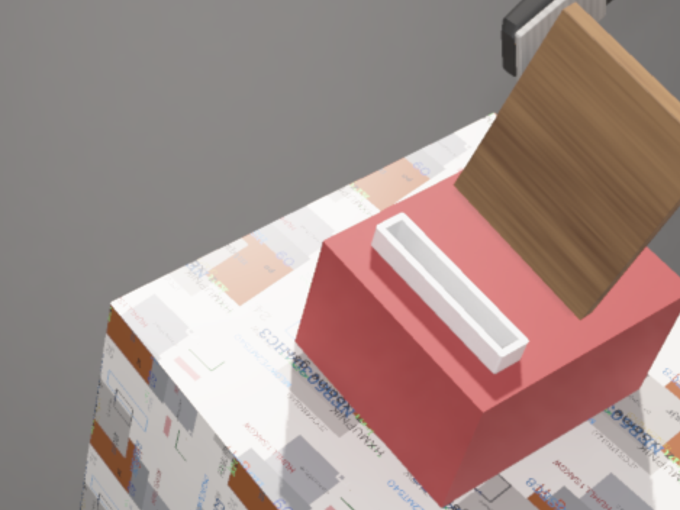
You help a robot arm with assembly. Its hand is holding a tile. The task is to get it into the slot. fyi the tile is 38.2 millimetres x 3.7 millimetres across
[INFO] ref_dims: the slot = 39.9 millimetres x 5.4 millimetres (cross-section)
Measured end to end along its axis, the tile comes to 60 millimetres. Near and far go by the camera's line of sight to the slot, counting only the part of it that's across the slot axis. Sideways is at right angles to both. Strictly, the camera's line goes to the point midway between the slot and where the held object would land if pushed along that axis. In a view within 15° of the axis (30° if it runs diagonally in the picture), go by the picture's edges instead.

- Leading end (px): [520, 248]
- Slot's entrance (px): [450, 282]
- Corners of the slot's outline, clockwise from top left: [384, 228], [402, 219], [519, 339], [501, 349]
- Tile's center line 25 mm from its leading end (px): [568, 182]
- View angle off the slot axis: 41°
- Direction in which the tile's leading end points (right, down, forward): [-0.14, 0.58, 0.80]
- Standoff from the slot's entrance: 3.3 cm
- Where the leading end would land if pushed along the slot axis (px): [482, 341]
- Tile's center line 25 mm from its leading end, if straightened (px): [553, 169]
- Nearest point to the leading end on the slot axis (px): [486, 187]
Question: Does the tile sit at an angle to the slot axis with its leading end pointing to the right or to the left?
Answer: Left
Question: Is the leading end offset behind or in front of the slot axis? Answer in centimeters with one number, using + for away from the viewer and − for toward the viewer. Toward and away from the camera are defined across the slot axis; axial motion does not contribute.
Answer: -1.3
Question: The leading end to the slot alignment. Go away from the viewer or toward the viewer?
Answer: Away
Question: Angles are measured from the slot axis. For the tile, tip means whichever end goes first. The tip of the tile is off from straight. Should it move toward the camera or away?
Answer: toward
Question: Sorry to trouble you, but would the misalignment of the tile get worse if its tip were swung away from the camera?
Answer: Yes
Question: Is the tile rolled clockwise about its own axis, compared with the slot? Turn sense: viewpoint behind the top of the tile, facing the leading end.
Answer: No
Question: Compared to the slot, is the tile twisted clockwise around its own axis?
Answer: No
